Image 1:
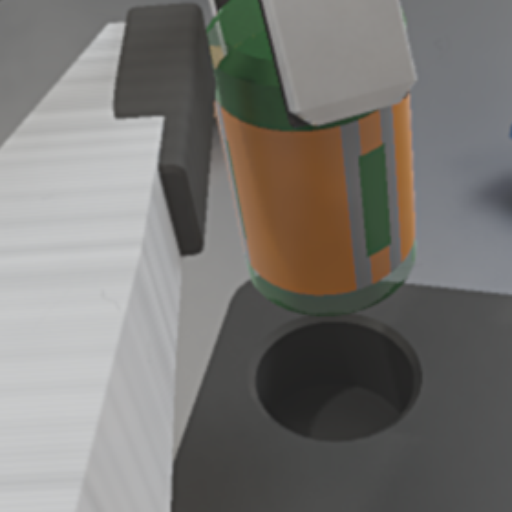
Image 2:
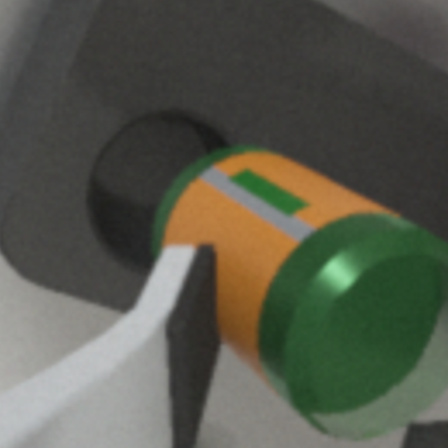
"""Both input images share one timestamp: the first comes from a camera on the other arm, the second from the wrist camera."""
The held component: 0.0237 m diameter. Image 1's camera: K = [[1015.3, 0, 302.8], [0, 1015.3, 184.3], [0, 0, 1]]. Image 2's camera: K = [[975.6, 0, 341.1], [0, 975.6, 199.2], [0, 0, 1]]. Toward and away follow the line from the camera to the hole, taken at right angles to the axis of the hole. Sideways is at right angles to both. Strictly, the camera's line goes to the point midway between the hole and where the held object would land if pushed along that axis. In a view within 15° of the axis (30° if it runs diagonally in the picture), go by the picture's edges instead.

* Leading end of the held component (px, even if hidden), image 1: (332,263)
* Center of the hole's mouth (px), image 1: (334,372)
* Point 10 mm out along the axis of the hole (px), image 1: (334,326)
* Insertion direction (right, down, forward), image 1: [0.02, 0.80, 0.60]
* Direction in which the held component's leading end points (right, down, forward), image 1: [0.10, 0.76, 0.64]
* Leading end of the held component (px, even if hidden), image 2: (229,227)
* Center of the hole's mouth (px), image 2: (172,195)
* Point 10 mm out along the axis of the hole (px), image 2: (195,207)
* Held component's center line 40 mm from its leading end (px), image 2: (392,342)
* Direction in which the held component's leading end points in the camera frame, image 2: [-0.51, -0.27, 0.81]
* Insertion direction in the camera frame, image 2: [-0.48, -0.18, 0.86]
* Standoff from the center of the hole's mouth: 22.7 mm
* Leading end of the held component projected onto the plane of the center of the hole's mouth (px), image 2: (174,196)
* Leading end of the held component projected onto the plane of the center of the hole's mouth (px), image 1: (333,374)

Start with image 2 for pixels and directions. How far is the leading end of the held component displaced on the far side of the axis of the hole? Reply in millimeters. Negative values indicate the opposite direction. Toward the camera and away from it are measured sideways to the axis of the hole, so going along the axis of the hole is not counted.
+0.3

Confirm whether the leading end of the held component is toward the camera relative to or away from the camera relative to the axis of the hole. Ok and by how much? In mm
Away, 0.3 mm

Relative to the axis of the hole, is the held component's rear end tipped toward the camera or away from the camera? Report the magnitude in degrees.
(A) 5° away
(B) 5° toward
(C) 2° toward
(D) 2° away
A

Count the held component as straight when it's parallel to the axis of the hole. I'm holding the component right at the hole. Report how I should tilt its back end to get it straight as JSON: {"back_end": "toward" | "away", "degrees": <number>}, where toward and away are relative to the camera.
{"back_end": "toward", "degrees": 5}

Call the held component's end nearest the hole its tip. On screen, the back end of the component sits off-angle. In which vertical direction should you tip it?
Up

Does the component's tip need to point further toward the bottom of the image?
Yes
